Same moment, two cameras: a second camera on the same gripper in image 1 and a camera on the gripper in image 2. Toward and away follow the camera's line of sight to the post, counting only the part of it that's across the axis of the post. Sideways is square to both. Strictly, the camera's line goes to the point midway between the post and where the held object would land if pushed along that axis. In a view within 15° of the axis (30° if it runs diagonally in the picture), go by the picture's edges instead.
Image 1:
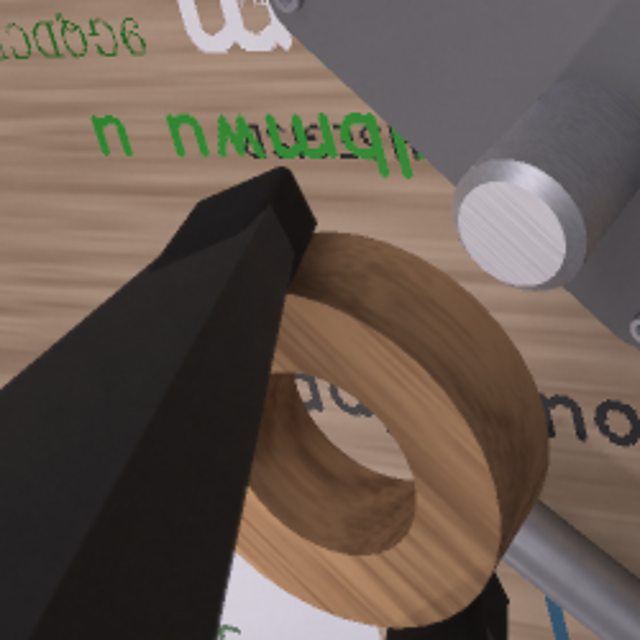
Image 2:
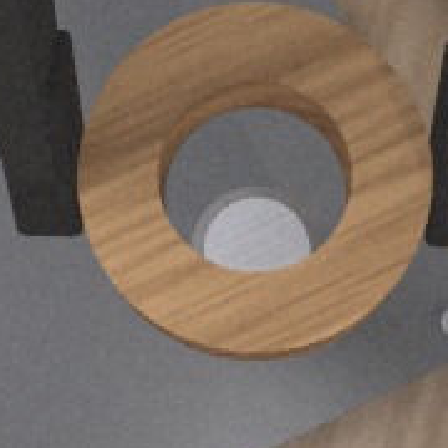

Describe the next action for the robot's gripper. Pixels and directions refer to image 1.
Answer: It's lined up and straight, so guide it straight on.
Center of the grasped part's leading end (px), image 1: [379, 394]
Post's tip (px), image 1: [511, 234]
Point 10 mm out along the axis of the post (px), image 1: [474, 276]
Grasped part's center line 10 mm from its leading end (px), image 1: [327, 456]
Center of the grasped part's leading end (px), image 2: [255, 196]
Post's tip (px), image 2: [256, 249]
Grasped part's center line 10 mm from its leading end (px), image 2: [255, 178]
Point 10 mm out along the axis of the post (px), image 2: [256, 237]
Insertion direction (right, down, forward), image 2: [0.00, 0.07, 1.00]
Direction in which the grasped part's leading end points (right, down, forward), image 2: [0.00, 0.08, 1.00]
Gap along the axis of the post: 33.4 mm
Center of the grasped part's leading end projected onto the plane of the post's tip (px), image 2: [256, 243]
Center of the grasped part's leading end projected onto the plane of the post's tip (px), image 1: [516, 232]
